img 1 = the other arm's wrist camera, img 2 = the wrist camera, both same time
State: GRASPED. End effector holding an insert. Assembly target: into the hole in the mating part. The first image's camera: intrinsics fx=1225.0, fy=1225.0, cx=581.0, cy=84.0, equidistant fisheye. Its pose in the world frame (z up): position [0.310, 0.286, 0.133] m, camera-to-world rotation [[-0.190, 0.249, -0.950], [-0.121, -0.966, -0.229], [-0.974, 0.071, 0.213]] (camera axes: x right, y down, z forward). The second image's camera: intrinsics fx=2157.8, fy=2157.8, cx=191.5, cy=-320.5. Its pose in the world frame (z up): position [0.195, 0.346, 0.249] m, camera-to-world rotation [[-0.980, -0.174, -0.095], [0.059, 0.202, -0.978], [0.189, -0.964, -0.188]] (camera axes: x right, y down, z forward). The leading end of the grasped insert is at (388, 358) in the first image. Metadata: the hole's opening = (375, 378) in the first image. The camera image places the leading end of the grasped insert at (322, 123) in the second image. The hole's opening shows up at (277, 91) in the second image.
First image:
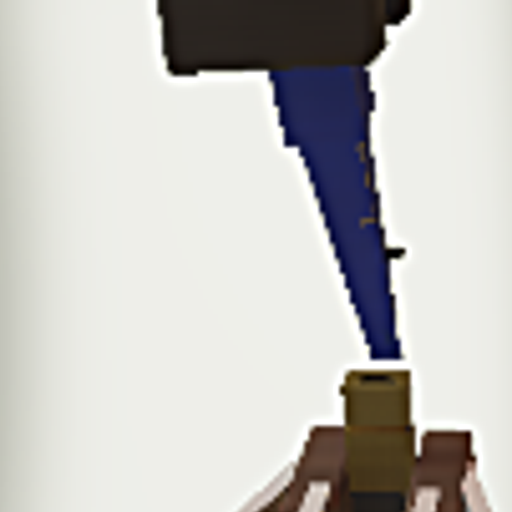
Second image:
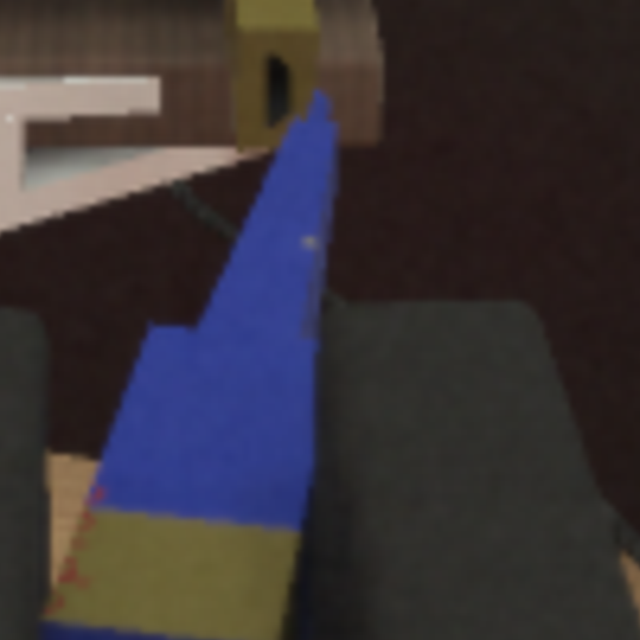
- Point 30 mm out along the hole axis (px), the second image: (319, 376)
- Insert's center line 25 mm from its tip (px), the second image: (273, 310)
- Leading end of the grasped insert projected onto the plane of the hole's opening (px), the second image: (320, 109)
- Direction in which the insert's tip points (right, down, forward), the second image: [0.17, -0.21, 0.96]
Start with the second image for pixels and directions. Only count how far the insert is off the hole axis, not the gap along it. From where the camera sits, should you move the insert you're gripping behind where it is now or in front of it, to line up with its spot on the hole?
In front
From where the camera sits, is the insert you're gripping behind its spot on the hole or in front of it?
Behind
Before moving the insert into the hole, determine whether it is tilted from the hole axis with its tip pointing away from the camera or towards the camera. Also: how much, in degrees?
Away, 8 degrees
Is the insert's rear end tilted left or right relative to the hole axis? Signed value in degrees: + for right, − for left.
-10
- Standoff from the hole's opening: 2 mm
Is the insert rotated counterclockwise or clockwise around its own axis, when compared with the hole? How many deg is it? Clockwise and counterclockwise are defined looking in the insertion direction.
0 degrees
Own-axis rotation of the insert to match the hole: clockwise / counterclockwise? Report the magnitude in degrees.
0 degrees
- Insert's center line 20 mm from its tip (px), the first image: (358, 238)
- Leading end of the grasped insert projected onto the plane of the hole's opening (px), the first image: (389, 369)
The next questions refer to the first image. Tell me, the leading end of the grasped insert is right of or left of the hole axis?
Right
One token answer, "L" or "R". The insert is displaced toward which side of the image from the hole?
R
